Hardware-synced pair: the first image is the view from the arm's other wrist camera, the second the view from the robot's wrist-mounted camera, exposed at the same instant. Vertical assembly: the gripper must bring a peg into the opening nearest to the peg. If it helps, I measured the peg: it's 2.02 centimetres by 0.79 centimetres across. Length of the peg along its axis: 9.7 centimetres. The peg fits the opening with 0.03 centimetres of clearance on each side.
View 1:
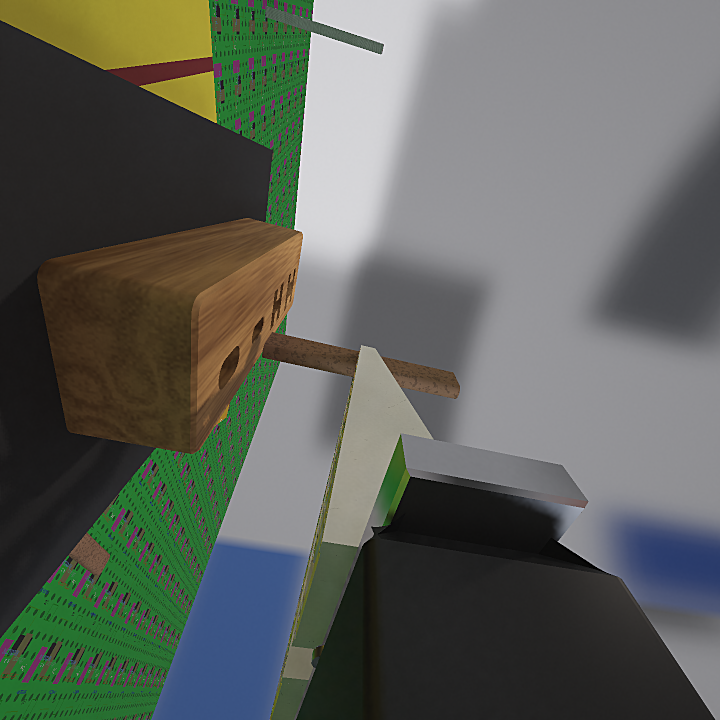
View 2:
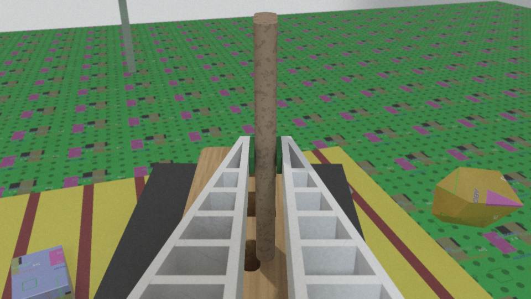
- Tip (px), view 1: (267, 344)
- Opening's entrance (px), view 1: (258, 329)
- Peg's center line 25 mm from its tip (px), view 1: (317, 355)
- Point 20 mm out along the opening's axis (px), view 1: (299, 338)
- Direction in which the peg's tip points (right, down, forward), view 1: [-0.97, -0.21, -0.11]
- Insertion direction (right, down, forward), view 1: [-0.97, -0.21, -0.11]
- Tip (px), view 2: (265, 245)
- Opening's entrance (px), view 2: (251, 254)
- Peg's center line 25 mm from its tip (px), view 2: (265, 198)
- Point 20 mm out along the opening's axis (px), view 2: (250, 217)
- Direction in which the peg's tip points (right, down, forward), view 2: [0.00, 0.88, 0.47]
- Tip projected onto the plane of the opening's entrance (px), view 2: (265, 255)
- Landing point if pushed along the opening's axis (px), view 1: (256, 342)

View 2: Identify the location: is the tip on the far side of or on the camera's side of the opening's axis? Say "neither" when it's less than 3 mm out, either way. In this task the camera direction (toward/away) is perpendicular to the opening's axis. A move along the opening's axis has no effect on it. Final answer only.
neither

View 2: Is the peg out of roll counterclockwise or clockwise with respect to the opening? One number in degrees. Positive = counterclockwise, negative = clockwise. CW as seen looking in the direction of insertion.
0
